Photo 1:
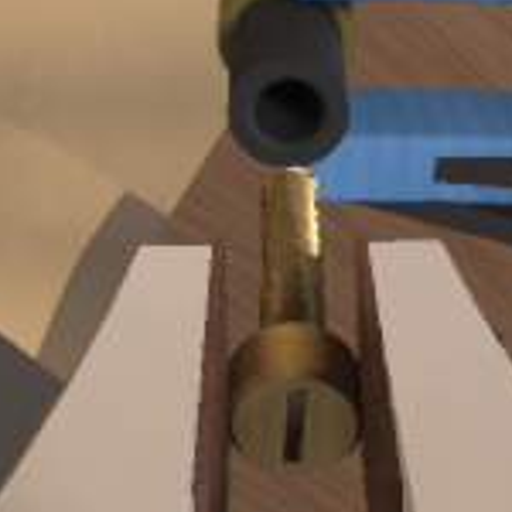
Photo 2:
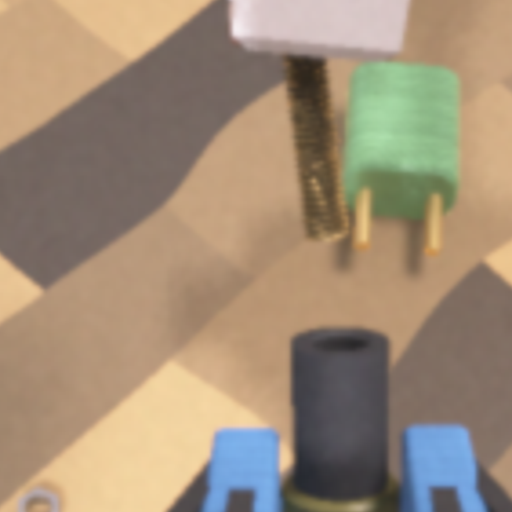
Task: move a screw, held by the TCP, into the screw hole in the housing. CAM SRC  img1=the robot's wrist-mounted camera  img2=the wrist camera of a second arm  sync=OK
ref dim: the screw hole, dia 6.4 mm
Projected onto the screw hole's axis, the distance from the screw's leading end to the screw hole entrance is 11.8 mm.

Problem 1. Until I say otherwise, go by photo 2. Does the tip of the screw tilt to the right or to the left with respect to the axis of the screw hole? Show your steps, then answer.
Tip at (326, 235)
10 mm back along its center line: (314, 140)
If it were straight, that would be at (326, 139)
The difference has a component of 11.3 px to the left
At about 9.62 px/mm, that's 11.3 / 9.62 = 1.2 mm
Its back end leans asin(1.2 / 10) = 7° that way, so its tip points to the right
=> right
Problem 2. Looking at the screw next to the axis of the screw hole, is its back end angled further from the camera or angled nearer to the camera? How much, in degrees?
0°
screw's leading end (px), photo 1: (290, 189)
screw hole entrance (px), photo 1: (288, 113)
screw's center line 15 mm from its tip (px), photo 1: (292, 305)
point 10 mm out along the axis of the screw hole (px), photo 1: (289, 165)
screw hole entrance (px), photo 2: (339, 341)
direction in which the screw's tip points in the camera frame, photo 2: [0.13, 0.91, 0.40]
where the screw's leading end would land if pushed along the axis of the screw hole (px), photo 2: (327, 341)
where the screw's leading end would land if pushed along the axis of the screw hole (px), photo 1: (289, 127)
